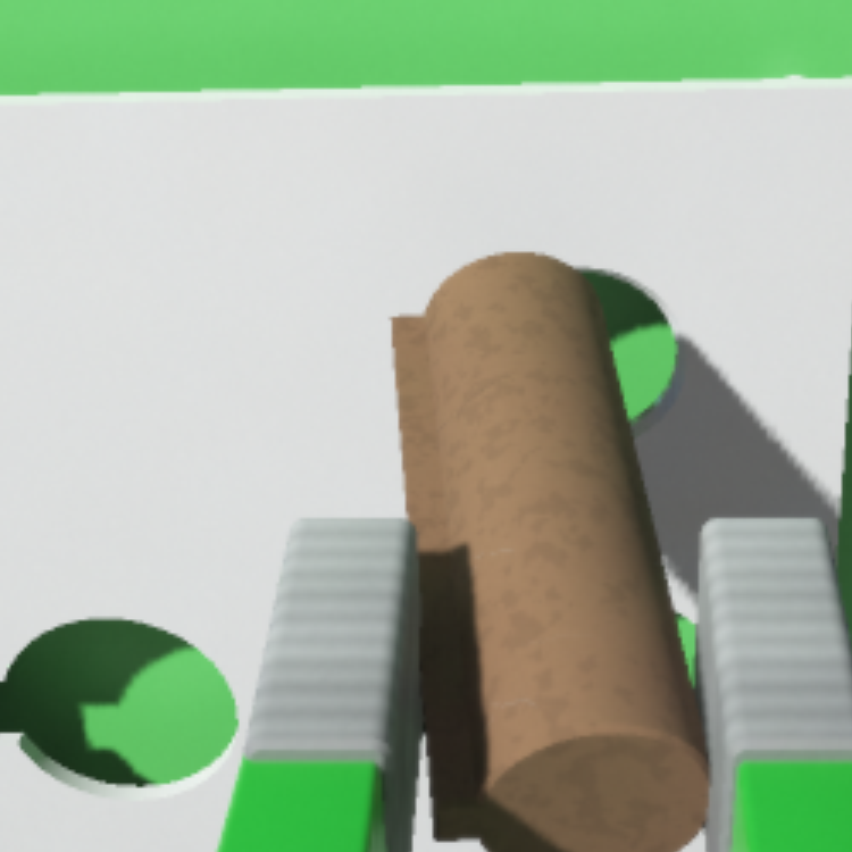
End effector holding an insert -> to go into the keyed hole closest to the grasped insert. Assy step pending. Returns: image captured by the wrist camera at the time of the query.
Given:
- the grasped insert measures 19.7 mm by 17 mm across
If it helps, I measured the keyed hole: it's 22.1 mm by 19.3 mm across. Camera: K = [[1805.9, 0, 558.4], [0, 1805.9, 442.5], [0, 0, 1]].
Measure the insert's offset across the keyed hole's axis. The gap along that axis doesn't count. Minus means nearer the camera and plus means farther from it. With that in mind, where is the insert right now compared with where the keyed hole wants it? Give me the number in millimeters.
-10.9 mm
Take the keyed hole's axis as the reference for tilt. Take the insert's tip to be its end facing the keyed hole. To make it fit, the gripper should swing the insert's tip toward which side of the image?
Right
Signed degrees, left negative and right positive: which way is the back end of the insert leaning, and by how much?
+7.0°
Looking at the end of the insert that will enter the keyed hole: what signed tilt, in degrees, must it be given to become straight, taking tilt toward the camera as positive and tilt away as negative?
-8.4°
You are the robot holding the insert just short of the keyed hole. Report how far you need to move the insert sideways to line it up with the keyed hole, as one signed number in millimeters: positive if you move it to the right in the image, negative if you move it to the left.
+6.9 mm
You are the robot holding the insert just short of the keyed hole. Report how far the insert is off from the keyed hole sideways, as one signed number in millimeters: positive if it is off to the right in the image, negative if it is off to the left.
-6.9 mm
